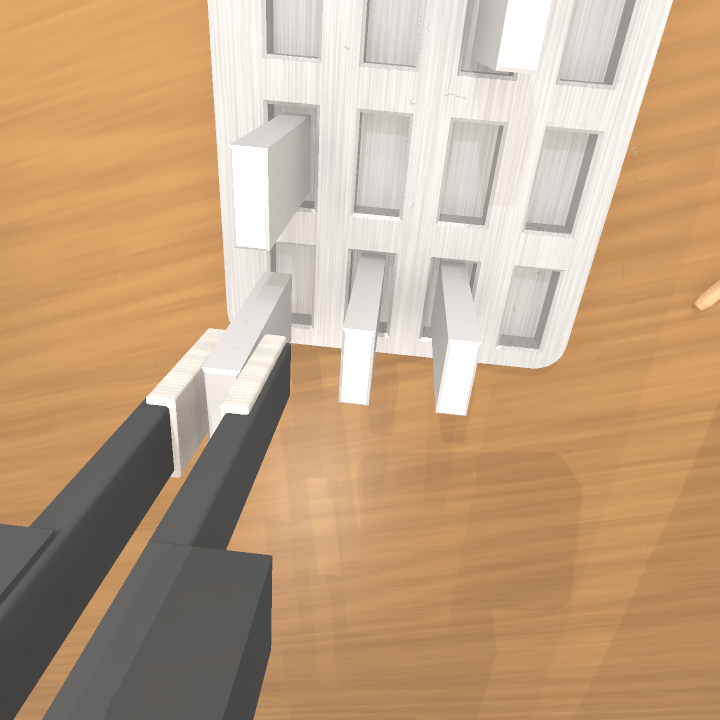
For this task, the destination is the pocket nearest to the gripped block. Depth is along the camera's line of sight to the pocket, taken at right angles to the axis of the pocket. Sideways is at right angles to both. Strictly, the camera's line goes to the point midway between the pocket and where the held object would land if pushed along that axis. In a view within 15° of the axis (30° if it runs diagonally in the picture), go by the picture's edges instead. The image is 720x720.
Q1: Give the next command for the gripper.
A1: It's lined up and straight, so guide it straight in.
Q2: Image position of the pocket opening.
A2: (290, 286)
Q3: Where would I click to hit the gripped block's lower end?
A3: (278, 306)
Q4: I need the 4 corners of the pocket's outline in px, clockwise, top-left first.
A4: (269, 243), (312, 248), (310, 326), (270, 322)
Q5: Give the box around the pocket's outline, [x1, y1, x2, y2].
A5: [269, 243, 312, 326]
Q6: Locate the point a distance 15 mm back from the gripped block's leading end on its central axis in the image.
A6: (267, 328)
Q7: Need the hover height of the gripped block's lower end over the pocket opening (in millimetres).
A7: 15.1 mm
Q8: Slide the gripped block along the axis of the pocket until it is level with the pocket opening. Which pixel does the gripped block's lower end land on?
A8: (288, 286)
